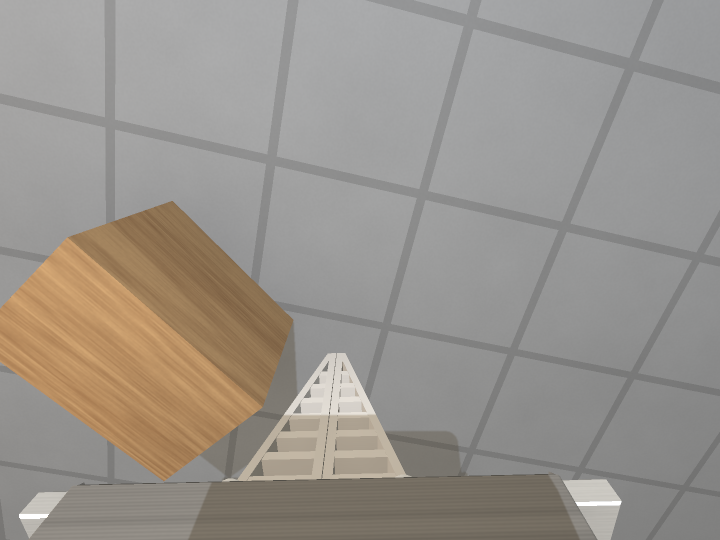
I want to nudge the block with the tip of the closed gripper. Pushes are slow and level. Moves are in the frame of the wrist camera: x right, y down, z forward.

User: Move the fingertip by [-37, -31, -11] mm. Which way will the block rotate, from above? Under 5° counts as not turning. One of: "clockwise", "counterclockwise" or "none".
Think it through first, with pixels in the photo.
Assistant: The push goes from [337, 366] to [224, 283].
In the photo, it goes mostly left.
The center of mass is at [168, 327]. Projected to the push's height, it's at [189, 306].
The push's line passes above the center of mass.
Pushing left, above the center of mass, turns it counterclockwise.
Answer: counterclockwise
